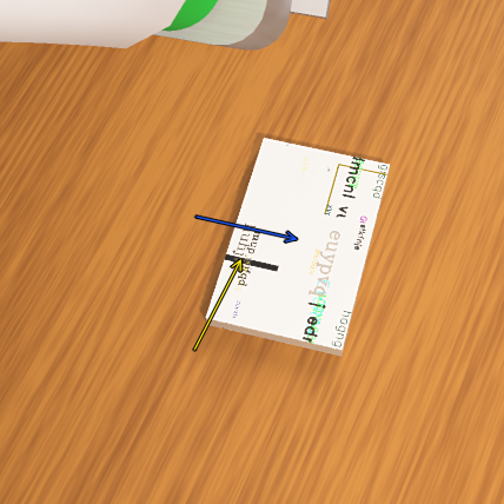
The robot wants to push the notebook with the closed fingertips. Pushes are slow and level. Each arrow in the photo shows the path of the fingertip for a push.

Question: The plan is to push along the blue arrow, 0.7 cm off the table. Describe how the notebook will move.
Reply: It slides along with almost no turn.
